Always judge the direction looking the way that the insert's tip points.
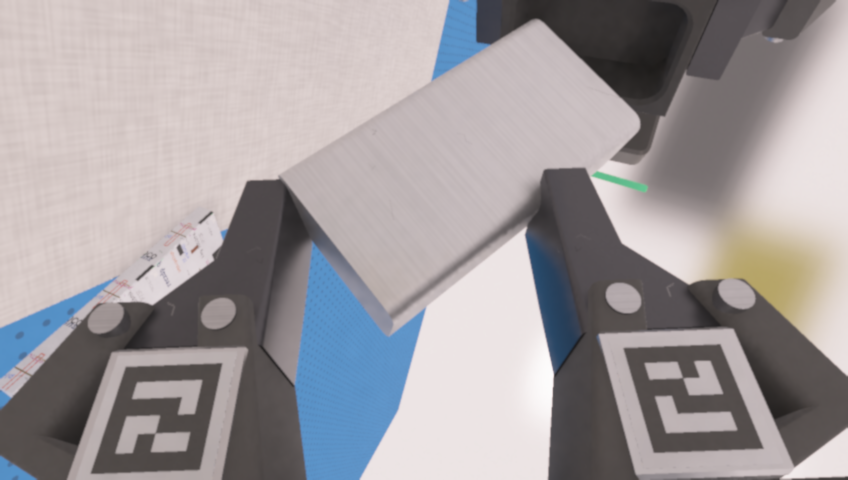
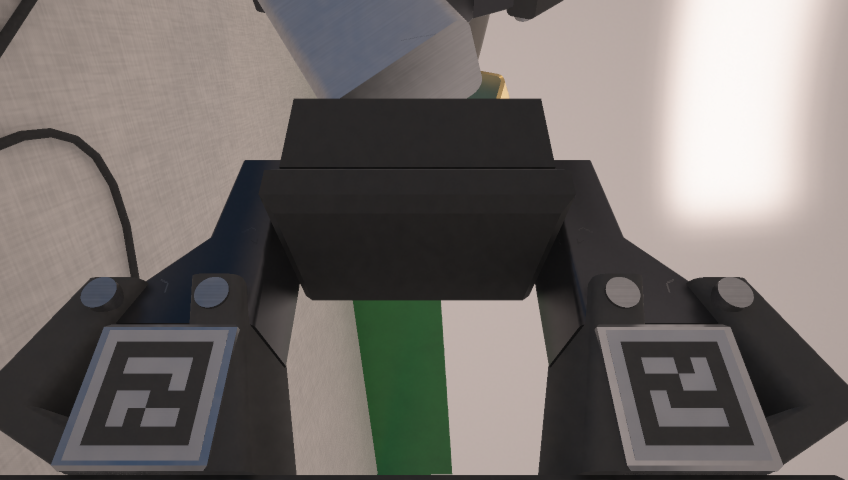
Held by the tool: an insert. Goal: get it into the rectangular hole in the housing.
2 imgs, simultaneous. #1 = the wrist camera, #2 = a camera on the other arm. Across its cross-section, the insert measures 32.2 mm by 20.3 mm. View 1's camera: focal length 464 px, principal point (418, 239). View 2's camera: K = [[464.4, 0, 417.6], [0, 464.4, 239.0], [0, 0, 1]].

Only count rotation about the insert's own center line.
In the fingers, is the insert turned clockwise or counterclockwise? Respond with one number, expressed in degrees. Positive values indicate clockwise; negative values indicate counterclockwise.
+12

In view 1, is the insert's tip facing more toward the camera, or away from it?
Away
